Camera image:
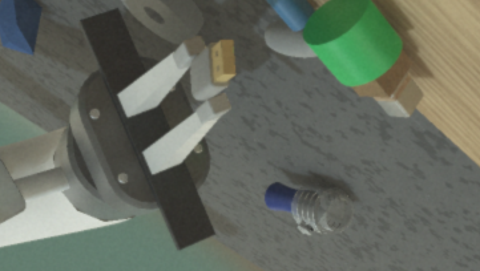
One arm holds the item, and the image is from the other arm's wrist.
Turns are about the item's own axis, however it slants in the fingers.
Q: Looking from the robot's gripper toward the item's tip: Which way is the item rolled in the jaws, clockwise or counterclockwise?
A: Counterclockwise
